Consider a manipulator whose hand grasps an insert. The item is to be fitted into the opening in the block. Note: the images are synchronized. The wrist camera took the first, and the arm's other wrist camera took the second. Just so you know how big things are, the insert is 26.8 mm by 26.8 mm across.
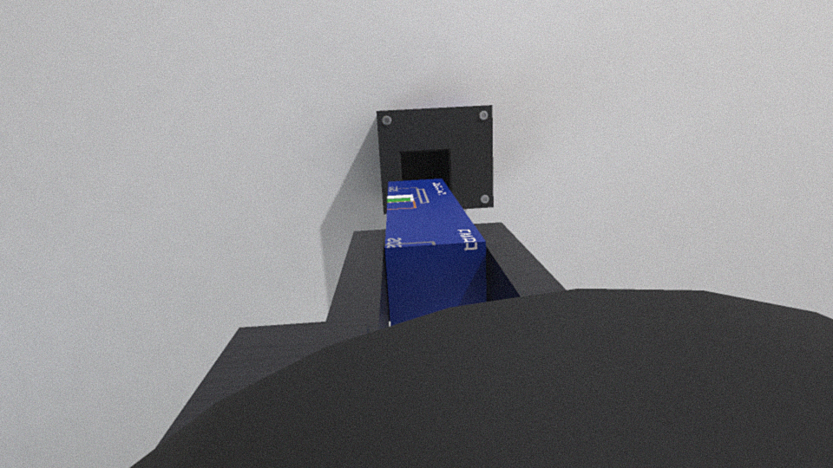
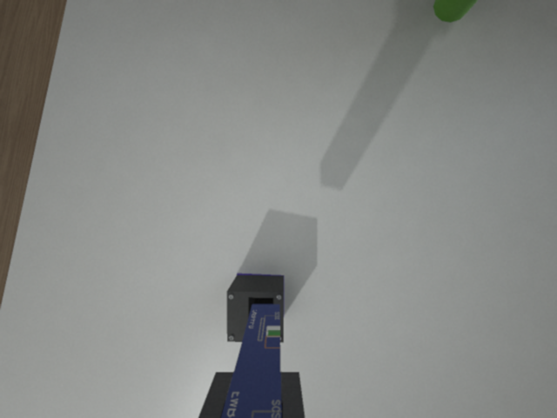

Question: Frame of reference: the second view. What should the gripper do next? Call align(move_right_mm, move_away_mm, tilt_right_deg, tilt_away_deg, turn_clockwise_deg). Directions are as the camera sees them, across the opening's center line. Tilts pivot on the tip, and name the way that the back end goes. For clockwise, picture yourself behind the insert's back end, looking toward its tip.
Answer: align(-6.6, 12.4, -1, 2, 0)
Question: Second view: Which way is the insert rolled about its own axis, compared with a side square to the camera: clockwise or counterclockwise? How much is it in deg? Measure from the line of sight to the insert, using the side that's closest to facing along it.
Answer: counterclockwise, 7°
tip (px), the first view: x=416, y=206
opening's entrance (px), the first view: x=425, y=176
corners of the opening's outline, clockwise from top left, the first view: x=400, y=153, x=448, y=150, x=450, y=198, x=403, y=201
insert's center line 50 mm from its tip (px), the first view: x=422, y=232
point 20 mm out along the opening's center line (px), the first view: x=429, y=180
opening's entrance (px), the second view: x=261, y=310
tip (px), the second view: x=266, y=318
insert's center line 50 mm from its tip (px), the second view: x=262, y=353
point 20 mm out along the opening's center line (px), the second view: x=259, y=320
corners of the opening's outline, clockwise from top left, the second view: x=248, y=297, x=273, y=298, x=273, y=322, x=249, y=321
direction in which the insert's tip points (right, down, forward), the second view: [0.00, 0.00, 1.00]
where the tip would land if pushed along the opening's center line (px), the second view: x=268, y=300
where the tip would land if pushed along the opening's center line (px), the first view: x=412, y=195
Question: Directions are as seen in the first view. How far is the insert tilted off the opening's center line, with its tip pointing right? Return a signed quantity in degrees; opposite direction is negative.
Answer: 1
